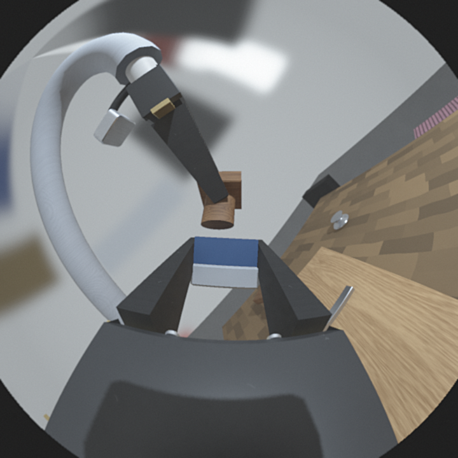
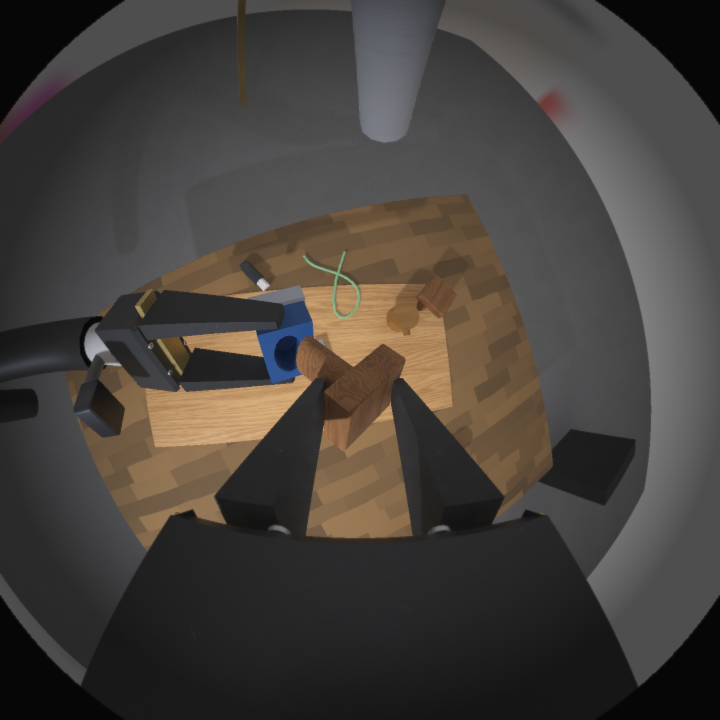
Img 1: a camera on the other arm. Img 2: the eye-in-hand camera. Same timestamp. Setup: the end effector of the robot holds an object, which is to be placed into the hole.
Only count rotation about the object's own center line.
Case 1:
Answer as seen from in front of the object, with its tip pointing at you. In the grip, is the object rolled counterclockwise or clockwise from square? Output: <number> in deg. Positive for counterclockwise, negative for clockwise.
+10

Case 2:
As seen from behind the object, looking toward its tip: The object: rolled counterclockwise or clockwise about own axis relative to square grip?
clockwise

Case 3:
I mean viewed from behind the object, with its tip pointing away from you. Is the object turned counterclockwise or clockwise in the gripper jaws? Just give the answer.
clockwise

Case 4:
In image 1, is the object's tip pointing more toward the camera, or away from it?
toward
